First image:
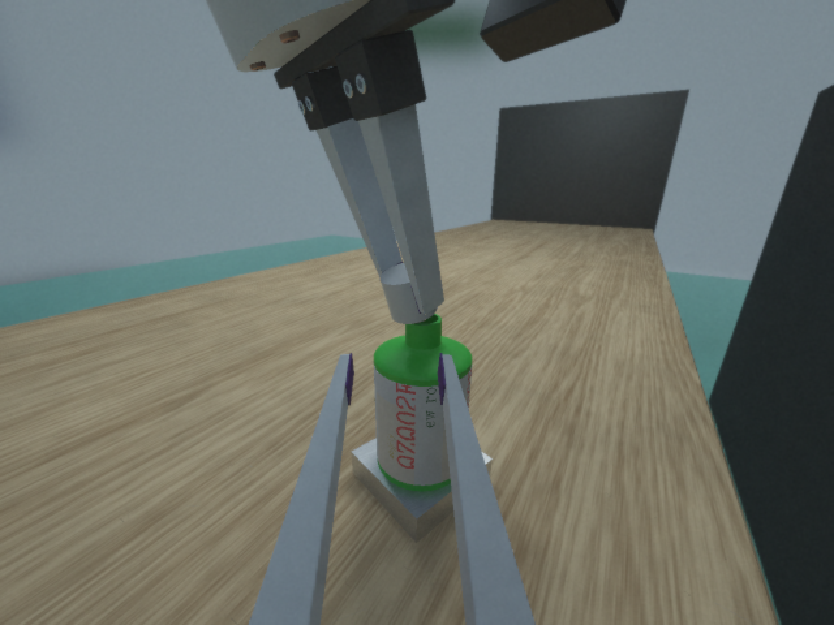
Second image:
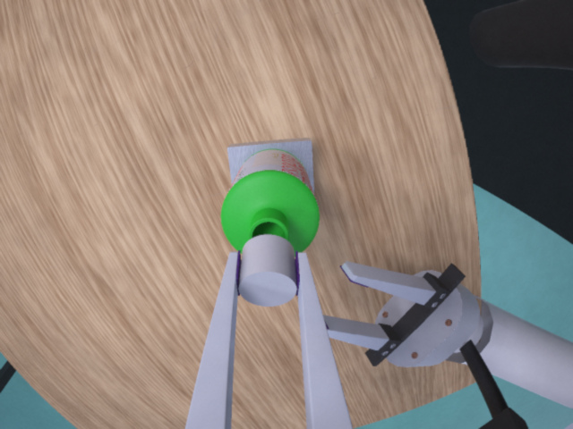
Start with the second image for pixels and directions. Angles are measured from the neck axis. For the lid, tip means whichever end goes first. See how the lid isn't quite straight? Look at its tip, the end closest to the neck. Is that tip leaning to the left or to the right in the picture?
Left
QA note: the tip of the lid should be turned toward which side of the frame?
Right
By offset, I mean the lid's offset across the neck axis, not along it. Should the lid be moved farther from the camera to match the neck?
No
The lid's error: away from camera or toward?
Away from the camera.
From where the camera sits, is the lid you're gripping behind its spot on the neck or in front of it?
Behind
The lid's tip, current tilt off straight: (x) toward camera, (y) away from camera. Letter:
x
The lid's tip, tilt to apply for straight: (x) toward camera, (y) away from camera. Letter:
y
